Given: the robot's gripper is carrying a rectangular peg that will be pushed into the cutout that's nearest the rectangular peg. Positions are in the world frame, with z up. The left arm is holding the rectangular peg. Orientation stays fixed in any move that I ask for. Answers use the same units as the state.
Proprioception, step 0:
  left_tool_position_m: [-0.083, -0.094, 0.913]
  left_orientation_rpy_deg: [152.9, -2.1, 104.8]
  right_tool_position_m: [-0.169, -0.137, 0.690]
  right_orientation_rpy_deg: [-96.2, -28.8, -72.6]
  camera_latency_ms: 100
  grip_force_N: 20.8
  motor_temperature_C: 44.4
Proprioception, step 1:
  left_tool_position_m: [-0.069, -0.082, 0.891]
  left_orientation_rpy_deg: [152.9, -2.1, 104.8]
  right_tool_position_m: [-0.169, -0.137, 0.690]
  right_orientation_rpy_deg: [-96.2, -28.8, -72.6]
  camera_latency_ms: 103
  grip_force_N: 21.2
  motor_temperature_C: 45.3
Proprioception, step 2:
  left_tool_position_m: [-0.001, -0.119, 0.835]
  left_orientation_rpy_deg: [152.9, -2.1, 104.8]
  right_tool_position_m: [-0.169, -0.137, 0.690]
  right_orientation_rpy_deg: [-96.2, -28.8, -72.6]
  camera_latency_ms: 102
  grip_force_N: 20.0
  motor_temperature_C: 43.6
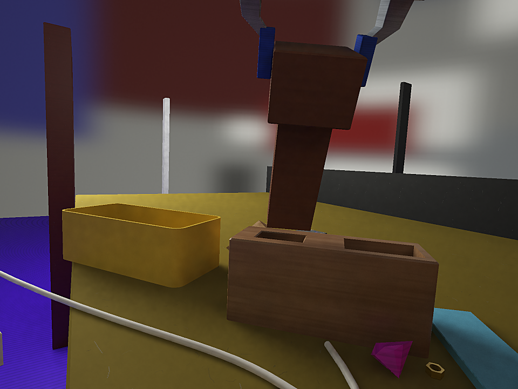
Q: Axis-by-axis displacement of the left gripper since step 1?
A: [0.068, -0.037, -0.056]
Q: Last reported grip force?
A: 20.0 N
